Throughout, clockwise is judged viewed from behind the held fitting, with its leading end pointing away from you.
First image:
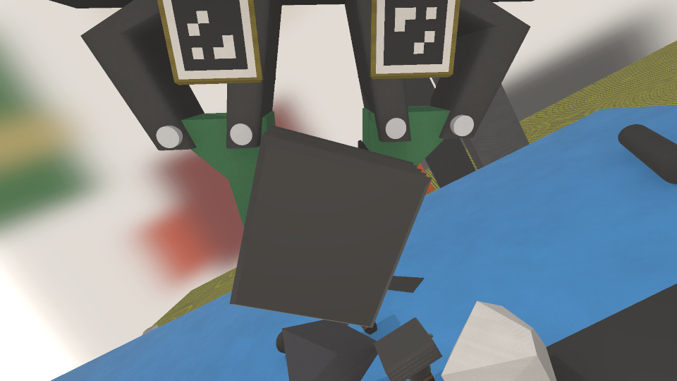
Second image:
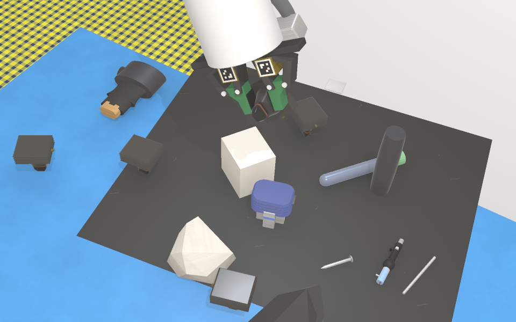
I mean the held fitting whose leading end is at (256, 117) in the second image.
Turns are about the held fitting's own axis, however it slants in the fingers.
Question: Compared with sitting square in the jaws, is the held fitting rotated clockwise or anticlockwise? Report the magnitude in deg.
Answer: 17° clockwise
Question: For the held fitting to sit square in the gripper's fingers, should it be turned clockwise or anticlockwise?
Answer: Anticlockwise
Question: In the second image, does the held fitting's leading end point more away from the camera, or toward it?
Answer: Toward
